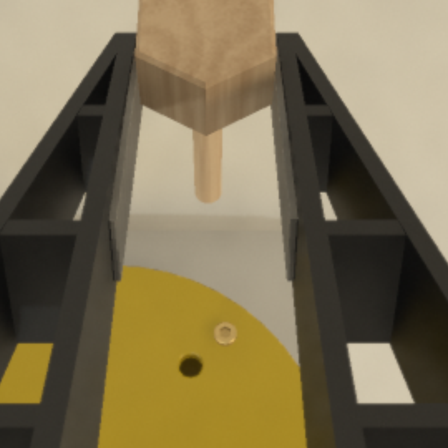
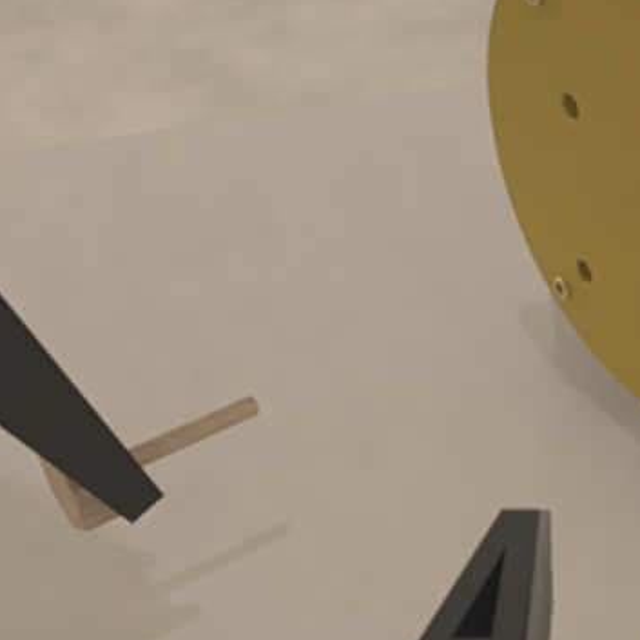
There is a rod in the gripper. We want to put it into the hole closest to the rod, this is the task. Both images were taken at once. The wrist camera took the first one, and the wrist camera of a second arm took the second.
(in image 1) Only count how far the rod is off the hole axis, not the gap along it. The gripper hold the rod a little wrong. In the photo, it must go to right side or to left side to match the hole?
Left side
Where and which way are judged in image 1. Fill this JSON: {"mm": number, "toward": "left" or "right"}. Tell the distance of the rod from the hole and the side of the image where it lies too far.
{"mm": 4, "toward": "right"}
